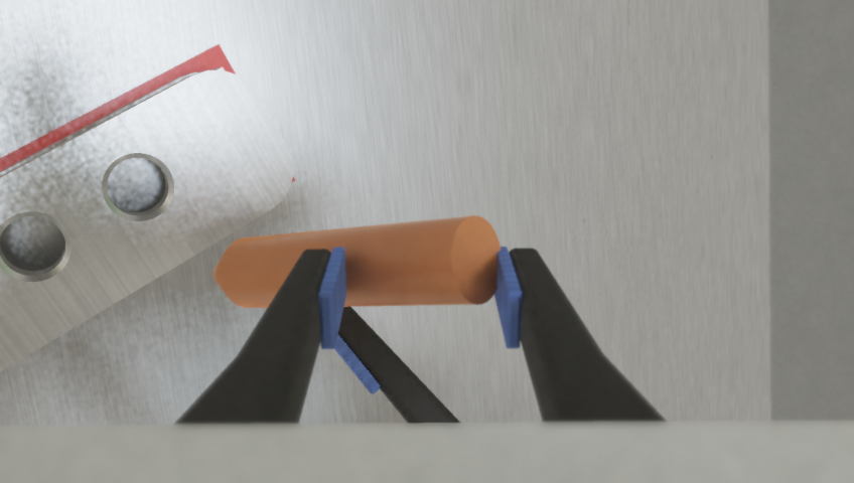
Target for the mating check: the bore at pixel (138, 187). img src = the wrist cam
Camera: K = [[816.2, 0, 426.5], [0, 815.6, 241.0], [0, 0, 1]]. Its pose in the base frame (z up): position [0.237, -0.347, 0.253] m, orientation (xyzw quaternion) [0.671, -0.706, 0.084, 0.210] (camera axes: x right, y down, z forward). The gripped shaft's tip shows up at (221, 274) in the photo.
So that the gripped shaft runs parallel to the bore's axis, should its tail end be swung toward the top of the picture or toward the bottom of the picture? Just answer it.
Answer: Down

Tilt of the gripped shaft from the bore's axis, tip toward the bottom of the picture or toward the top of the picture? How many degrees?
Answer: Down, 10 deg

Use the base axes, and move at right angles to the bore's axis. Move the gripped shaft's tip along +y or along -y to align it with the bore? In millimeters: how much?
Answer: +y, 11.8 mm

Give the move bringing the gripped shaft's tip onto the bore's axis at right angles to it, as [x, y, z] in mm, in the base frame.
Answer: [14.7, 11.8, 0.0]

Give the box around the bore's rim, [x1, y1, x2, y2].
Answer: [107, 158, 169, 216]

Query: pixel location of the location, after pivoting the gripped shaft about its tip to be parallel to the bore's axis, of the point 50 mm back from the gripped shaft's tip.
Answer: (279, 336)

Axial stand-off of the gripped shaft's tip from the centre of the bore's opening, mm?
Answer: Hard to tell from nearly end-on: probably 27 to 50 mm. A side view would settle it.

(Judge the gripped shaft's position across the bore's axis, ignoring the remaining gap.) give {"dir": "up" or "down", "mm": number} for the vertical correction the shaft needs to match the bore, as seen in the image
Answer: {"dir": "up", "mm": 14.6}

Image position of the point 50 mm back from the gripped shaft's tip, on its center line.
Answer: (400, 264)

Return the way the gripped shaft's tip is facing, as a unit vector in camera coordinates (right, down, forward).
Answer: [-0.79, 0.06, 0.61]

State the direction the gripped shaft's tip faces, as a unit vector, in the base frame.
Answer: [-0.16, 0.48, -0.86]

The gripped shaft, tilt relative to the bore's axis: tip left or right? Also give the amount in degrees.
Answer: Left, 28 deg

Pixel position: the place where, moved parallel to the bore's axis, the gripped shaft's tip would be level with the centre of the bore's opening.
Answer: (190, 239)

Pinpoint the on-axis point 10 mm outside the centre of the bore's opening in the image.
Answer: (142, 191)
